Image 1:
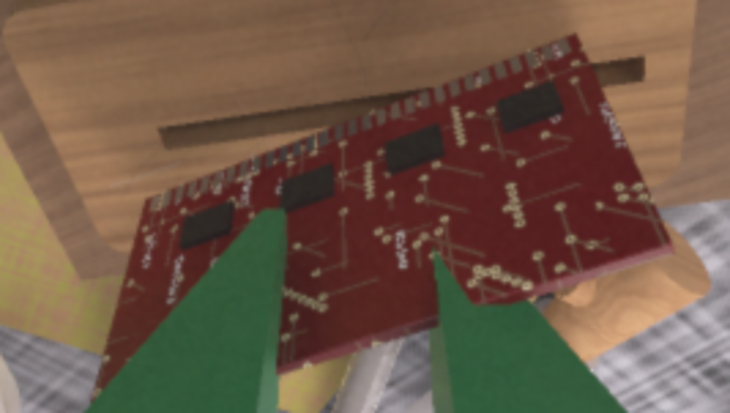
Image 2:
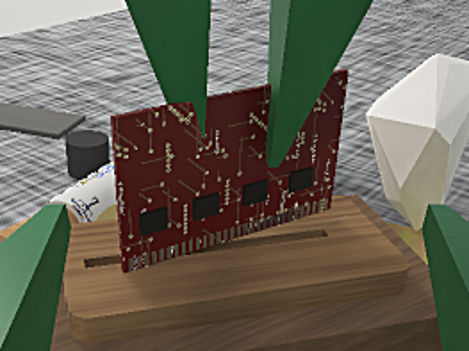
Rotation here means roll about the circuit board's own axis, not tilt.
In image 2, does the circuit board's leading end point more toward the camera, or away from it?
away
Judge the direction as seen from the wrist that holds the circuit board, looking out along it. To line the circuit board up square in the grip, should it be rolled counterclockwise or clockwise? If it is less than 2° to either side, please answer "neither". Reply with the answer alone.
clockwise
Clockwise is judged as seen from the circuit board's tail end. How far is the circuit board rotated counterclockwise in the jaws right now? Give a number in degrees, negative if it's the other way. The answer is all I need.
+24
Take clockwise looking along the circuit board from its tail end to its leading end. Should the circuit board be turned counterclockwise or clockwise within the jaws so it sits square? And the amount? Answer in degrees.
clockwise, 24°
